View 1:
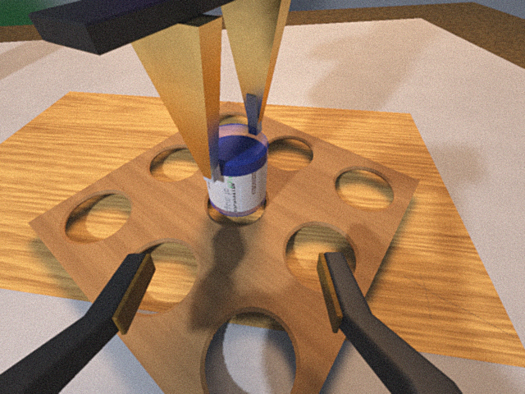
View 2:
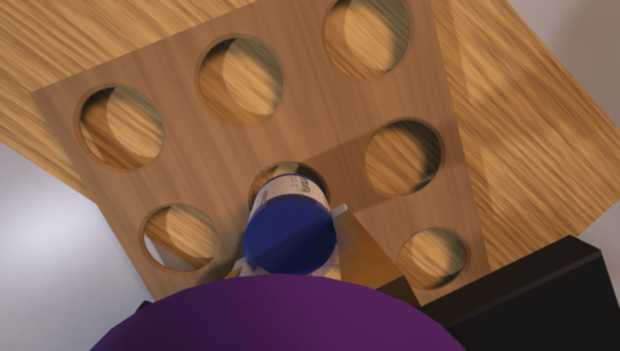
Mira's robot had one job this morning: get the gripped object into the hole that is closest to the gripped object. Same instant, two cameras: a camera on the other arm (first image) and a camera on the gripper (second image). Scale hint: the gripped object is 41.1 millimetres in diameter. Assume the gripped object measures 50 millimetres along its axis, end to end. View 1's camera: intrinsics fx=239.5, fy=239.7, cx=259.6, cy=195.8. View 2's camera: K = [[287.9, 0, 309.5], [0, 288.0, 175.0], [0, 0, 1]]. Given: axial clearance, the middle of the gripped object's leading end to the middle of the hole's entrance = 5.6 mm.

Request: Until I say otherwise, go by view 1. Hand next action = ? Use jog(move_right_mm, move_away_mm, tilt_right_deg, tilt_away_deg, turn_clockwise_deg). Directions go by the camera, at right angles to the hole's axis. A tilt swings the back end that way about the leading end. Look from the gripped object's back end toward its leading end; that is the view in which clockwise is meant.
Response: jog(-1.3, 0.8, -2, -1, 0)
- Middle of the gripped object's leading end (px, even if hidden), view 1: (238, 196)
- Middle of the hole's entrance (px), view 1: (236, 200)
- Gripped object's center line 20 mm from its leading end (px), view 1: (236, 176)
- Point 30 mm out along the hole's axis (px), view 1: (233, 172)
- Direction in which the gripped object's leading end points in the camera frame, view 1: [-0.02, 0.66, 0.75]
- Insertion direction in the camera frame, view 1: [0.01, 0.64, 0.77]
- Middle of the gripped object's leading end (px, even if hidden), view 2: (290, 206)
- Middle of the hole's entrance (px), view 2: (289, 201)
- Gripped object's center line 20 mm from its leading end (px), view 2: (291, 220)
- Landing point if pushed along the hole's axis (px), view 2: (290, 203)
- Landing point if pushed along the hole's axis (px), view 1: (238, 201)

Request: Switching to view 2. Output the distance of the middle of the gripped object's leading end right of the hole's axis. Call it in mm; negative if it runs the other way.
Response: 1.0

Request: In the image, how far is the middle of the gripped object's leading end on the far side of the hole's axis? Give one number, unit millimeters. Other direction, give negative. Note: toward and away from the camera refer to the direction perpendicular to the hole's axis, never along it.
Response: 1.1

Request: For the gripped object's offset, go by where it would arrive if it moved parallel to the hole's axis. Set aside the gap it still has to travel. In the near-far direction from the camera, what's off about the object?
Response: It's too far from the camera.
